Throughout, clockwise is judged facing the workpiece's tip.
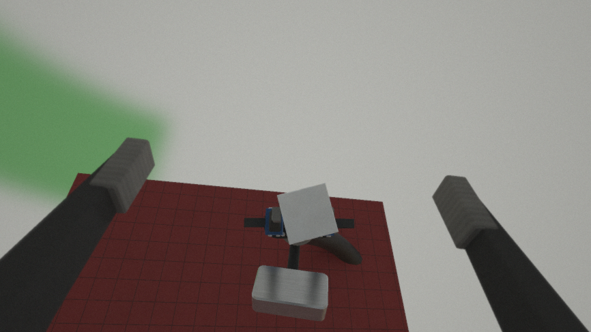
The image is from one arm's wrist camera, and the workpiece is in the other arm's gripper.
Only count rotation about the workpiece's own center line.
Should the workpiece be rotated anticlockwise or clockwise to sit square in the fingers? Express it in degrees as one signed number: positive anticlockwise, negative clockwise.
-15

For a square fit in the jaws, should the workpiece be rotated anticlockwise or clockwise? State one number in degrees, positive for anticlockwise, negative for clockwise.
-15

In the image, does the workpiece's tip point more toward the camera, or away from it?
toward
